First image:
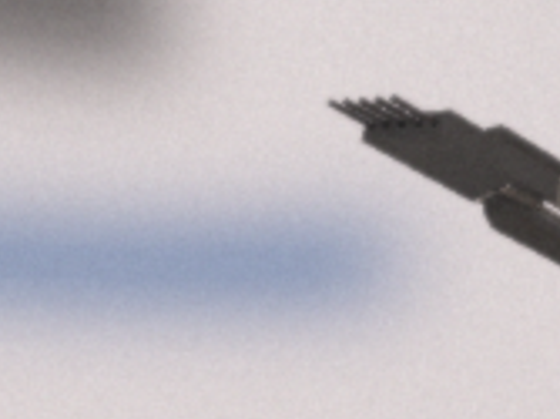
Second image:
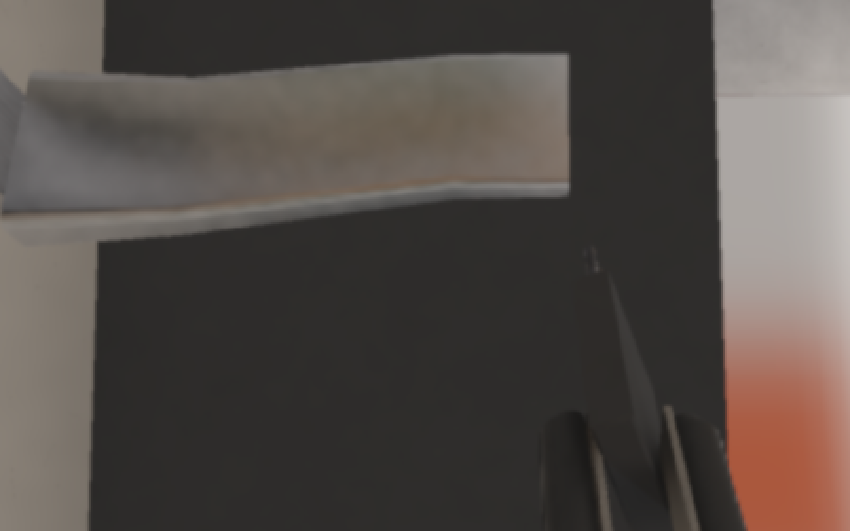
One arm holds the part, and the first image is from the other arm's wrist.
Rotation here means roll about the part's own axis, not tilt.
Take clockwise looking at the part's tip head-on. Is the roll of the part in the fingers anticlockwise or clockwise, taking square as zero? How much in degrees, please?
clockwise, 22.4°
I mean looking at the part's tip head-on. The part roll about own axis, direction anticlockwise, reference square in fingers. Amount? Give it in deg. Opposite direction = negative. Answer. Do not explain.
-22.4
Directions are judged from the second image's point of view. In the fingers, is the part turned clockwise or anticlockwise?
anticlockwise
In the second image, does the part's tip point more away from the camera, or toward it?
away
